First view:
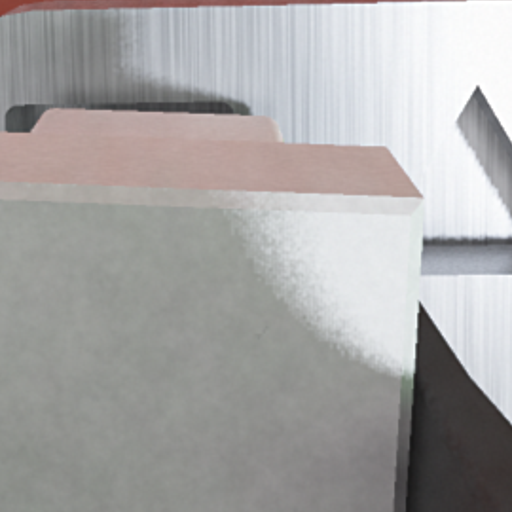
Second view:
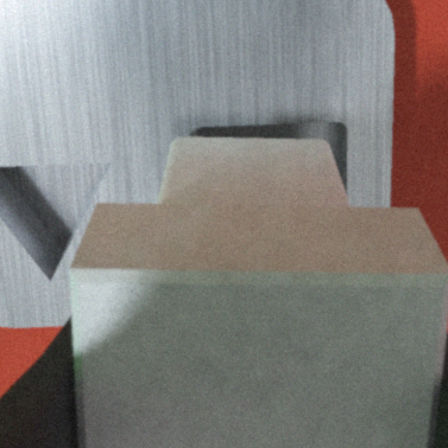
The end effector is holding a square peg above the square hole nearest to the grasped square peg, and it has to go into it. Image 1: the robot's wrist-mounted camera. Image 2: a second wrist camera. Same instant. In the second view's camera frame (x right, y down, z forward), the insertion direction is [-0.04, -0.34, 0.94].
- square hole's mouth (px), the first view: (121, 216)
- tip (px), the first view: (156, 229)
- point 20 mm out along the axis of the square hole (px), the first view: (108, 261)
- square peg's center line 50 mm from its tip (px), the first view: (136, 387)
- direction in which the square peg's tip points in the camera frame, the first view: [0.05, -0.14, 0.99]
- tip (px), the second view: (249, 212)
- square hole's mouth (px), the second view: (272, 196)
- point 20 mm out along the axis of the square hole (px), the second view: (278, 240)
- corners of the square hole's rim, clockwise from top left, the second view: (192, 127), (347, 121), (346, 261), (200, 267)
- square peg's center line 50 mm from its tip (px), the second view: (254, 364)
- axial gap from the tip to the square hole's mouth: 7 mm
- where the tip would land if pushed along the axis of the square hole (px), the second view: (248, 198)
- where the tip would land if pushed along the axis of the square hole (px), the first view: (158, 214)

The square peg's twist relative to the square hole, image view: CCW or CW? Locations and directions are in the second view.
CW

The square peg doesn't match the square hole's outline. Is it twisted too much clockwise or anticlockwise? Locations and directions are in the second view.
clockwise

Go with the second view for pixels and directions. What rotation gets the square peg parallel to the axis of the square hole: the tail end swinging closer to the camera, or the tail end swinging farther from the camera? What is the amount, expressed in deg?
farther, 0.1 deg

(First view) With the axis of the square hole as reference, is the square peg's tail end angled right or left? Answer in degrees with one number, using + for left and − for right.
-0.7
